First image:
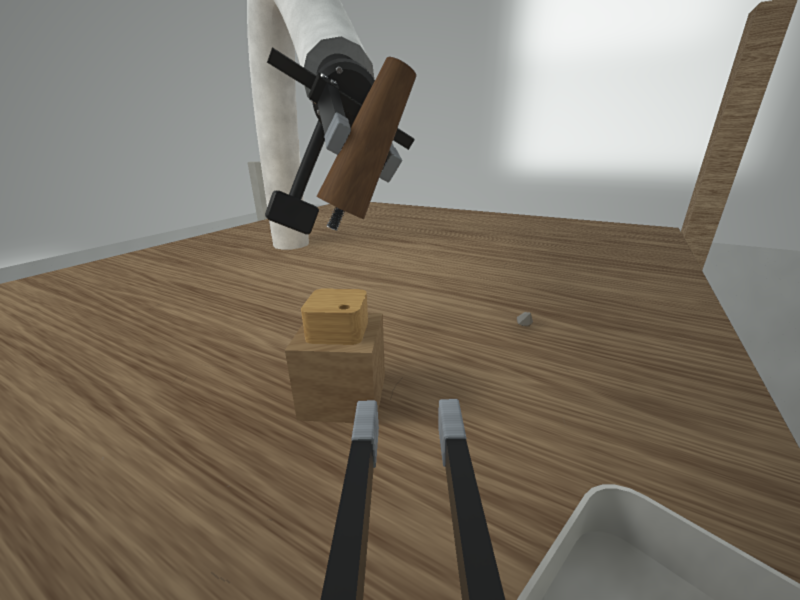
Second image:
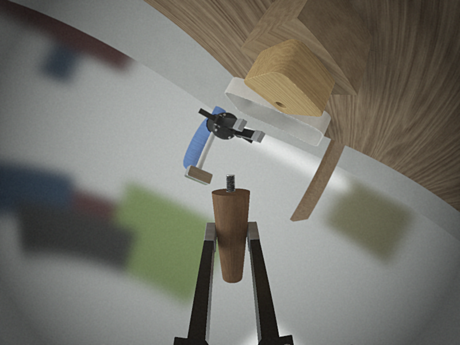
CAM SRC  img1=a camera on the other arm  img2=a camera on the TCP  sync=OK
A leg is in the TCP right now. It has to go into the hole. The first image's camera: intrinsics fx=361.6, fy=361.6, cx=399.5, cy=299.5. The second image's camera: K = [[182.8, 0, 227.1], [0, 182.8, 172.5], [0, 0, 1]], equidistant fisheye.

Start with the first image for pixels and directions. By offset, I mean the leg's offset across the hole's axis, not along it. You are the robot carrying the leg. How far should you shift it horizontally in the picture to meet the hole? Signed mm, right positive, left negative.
+4.1 mm
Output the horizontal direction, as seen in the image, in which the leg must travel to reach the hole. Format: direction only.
right
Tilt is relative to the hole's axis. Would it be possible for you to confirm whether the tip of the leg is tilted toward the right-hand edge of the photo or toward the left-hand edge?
It is tilted toward the left-hand edge.
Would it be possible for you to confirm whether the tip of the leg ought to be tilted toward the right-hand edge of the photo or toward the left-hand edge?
It ought to be tilted toward the right-hand edge.
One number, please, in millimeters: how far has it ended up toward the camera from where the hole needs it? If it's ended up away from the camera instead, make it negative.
+20.7 mm
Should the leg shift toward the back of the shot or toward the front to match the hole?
Toward the back
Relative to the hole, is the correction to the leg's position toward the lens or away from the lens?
Away from the lens
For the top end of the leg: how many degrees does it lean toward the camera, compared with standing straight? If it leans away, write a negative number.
-6.9°
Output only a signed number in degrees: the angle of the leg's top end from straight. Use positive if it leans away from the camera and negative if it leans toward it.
6.9
